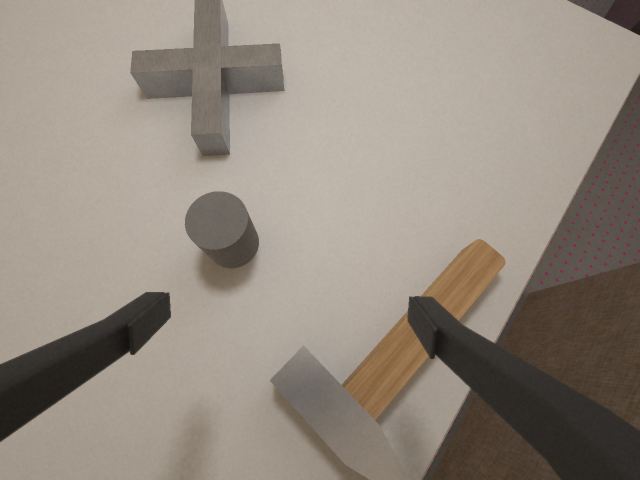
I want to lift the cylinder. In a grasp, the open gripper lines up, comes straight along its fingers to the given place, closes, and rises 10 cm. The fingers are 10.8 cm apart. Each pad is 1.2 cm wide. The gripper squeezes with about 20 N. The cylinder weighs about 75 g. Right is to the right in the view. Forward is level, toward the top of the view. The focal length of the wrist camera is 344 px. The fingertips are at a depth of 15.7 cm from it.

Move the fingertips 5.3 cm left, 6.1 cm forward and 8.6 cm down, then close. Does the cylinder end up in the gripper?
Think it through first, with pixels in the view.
Open fingertips: [154, 237] and [299, 240]
Their height above the table: 3.8 cm
Way in: clear.
The fingers overlap it by 2.1 cm from their tips.
Width at the pads: 4.2 cm
Once gripped, the pads press on it about 10° from head-on.
Weight: about 75 g
Center of mass: [225, 232]
The pads can hold that.
Answer: Yes
